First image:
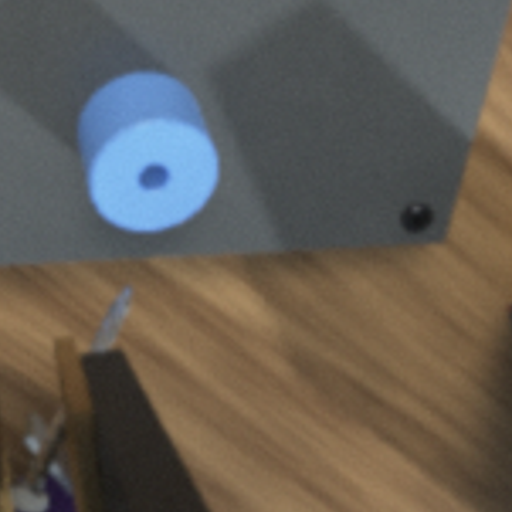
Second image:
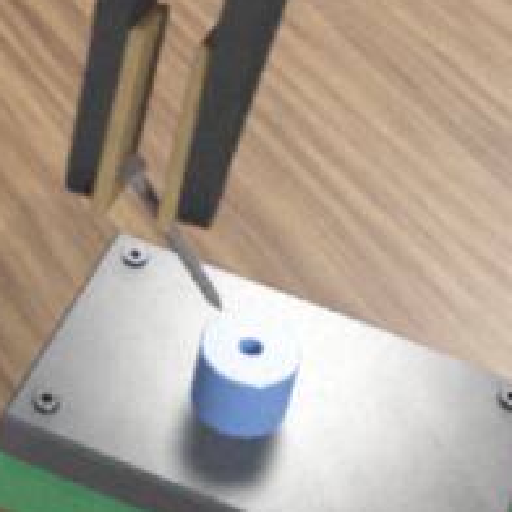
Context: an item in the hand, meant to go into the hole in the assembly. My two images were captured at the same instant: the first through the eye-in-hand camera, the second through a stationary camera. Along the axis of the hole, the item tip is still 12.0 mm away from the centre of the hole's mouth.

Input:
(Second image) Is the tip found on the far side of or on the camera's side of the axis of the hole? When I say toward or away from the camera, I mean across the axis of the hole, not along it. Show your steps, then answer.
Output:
The second image: tip at (222, 311), hole at (251, 346)
The first image: tip at (131, 285), hole at (153, 178)
Let g be the gap along the axis, d the offset away from the second image's camera, and s the offset to the right in the second image
s ≈ -5.2 mm
In the second image it looks 3.9 mm out along the axis: 0.68 g + 0.73 d + 0.01 s = 3.9
In the first image it looks 10.9 mm out along the axis: 0.56 g - 0.82 d + 0.11 s = 10.9
Solving: g = 12.0 mm, d = -5.8 mm
Answer: Camera's side

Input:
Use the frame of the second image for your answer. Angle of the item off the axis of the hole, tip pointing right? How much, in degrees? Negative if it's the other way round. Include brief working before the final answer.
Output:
Tip at (222, 311)
30 mm back along its center line: (134, 176)
If it were straight, that would be at (255, 157)
The difference has a component of 113.3 px left
At about 7.54 px/mm, that's 113.3 / 7.54 = 15.0 mm
Its rear end leans asin(15.0 / 30) = 30° that way, so its tip points right
Answer: 30

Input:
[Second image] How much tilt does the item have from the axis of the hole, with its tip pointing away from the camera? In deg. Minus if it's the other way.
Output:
9

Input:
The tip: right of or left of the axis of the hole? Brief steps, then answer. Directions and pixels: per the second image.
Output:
Tip at (222, 311), hole at (251, 346)
Gap along the axis ≈ 12.0 mm
Pushed straight in, it lands at (210, 367)
Its miss has a component of 35.1 px left
Scale that way ≈ 6.73 px/mm
Offset = 35.1 / 6.73 = 5.2 mm
Answer: Left

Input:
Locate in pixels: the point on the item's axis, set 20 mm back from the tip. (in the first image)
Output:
(66, 415)

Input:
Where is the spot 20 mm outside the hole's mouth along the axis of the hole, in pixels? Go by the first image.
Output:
(182, 276)

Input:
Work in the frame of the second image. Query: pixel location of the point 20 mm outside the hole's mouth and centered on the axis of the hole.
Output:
(272, 253)

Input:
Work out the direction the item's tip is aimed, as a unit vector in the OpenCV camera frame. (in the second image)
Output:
[0.44, 0.65, 0.62]

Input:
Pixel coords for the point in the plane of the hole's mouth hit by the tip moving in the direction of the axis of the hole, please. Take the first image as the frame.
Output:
(116, 227)
